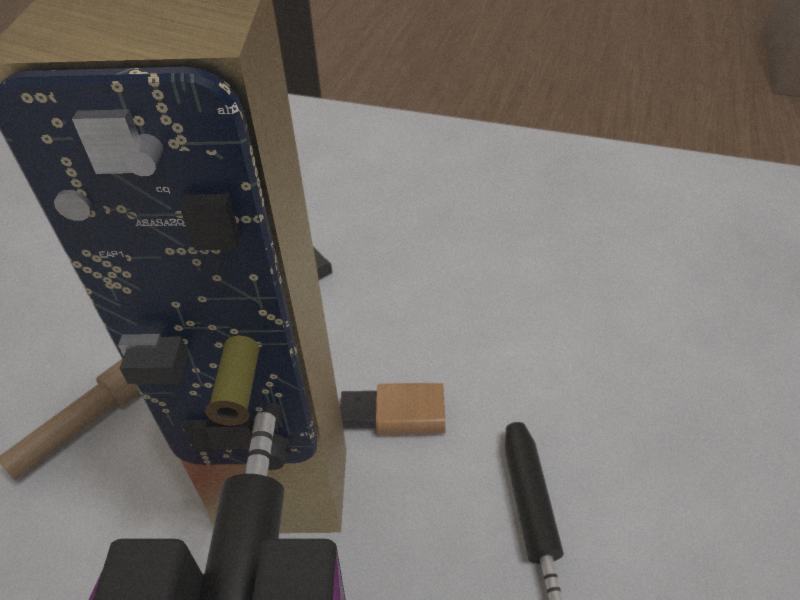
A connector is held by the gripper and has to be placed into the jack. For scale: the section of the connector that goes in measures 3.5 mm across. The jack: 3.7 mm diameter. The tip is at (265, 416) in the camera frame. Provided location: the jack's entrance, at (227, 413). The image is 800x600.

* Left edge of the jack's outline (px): (216, 411)
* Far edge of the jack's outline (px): (226, 419)
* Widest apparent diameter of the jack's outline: 22 px
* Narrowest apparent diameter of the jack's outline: 12 px
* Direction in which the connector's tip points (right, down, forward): [-0.01, -0.71, 0.70]
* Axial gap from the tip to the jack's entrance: 0.2 mm
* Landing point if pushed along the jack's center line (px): (265, 415)
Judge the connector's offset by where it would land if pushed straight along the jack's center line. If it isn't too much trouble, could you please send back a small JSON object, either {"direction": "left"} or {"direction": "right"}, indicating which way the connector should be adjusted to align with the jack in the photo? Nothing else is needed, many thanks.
{"direction": "left"}
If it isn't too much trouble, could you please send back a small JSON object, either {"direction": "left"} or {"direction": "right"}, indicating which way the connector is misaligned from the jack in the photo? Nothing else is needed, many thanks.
{"direction": "right"}
